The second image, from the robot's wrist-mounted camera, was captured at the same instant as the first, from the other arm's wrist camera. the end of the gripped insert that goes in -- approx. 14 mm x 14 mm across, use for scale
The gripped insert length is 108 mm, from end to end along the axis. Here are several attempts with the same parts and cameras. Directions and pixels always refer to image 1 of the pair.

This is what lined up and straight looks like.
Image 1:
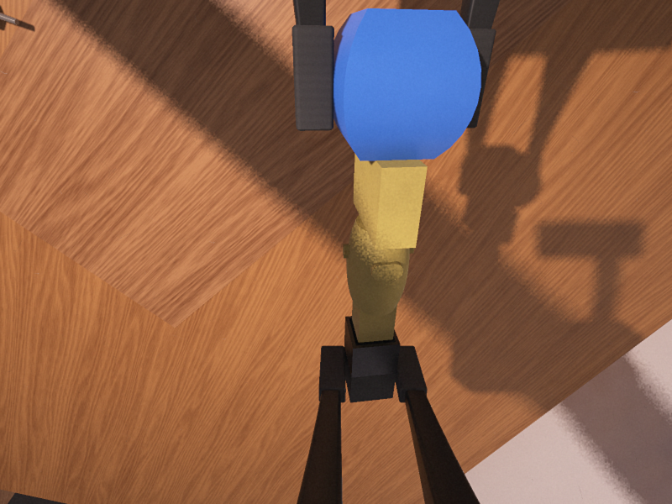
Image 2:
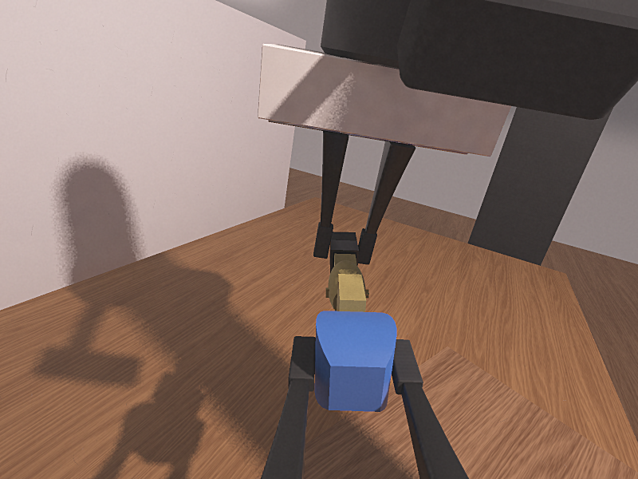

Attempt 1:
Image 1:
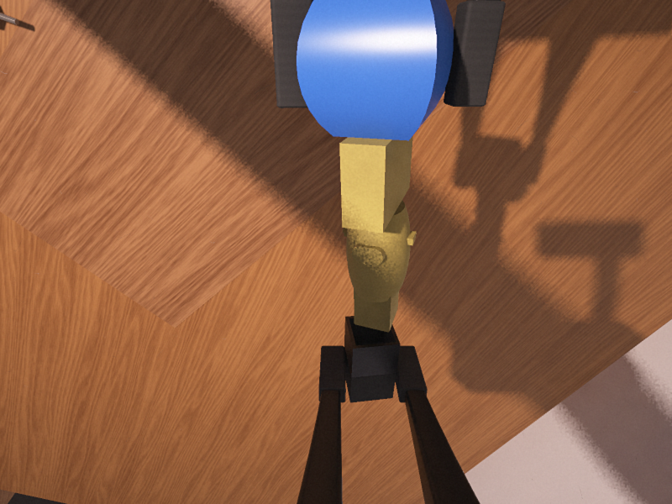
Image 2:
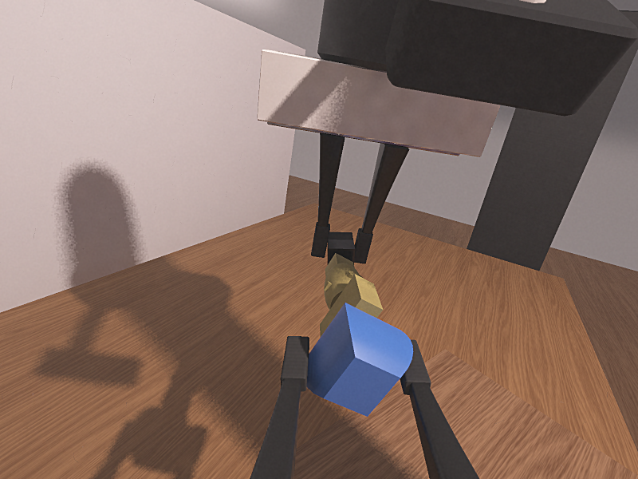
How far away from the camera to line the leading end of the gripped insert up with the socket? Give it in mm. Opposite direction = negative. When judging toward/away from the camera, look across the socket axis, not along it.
-0.5

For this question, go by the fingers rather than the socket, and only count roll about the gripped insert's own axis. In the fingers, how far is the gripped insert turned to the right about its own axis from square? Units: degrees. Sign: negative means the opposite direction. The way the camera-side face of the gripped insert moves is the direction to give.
-29.2

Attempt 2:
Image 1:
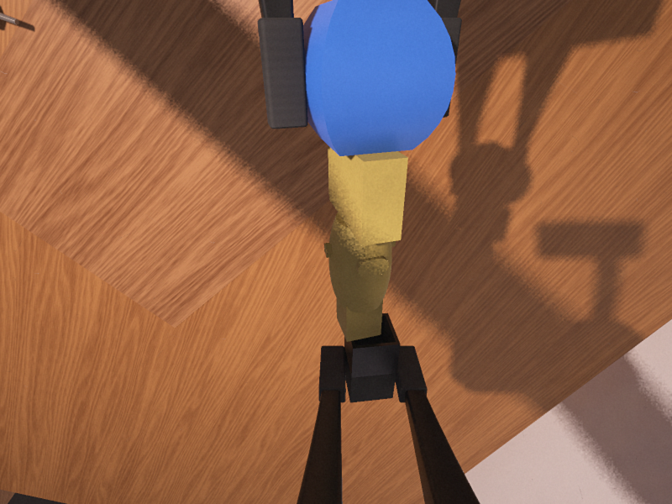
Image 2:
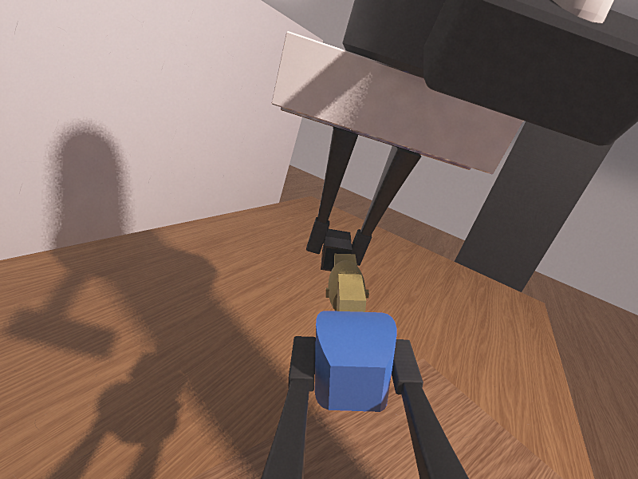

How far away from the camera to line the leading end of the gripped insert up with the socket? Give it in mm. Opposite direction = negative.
1.4

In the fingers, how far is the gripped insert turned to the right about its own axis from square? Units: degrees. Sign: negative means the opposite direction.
0.0
